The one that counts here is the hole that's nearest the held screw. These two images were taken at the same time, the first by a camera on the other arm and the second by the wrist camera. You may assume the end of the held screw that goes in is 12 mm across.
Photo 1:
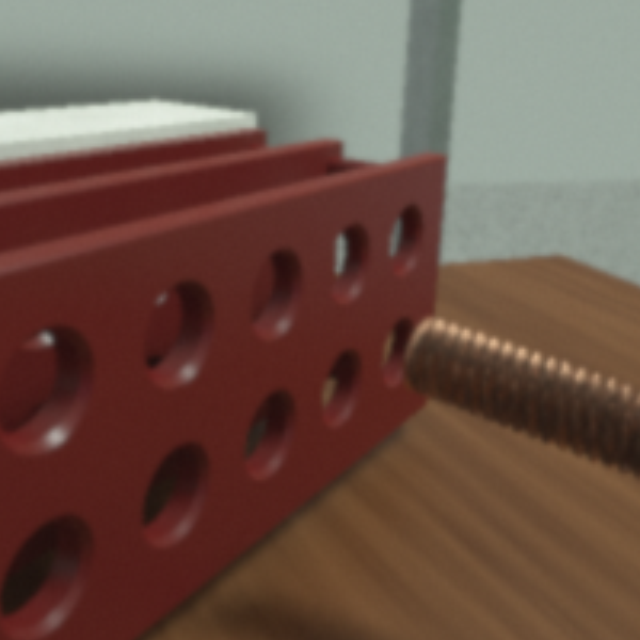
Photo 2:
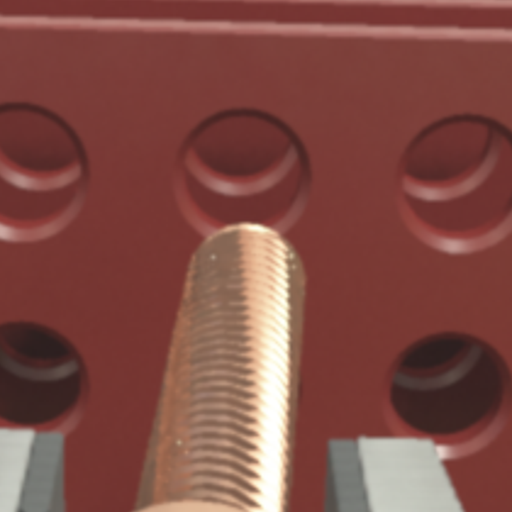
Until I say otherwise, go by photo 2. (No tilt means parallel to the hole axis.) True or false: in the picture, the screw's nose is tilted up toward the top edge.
True
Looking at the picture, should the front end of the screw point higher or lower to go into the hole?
lower
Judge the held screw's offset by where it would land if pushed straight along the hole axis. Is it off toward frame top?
No
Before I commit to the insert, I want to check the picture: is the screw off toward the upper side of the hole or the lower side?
It's off toward the lower side in the picture.
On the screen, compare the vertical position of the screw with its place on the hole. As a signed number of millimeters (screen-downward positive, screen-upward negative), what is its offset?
+4 mm
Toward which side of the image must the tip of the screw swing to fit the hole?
Left
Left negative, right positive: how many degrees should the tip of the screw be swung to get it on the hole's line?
-3.8°
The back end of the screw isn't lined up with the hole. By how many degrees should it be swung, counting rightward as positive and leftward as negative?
+3.8°
